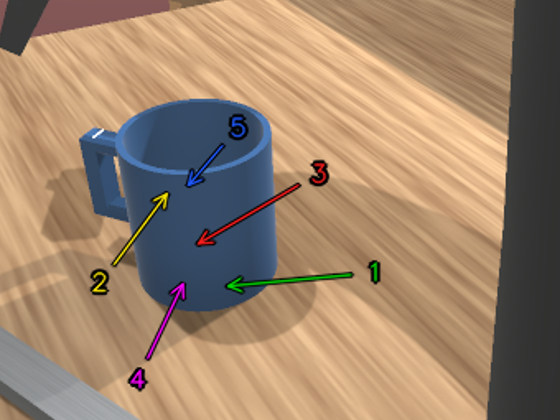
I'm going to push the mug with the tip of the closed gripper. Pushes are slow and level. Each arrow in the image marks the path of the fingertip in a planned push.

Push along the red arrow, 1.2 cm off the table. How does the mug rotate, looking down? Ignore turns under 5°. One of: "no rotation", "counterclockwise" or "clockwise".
no rotation
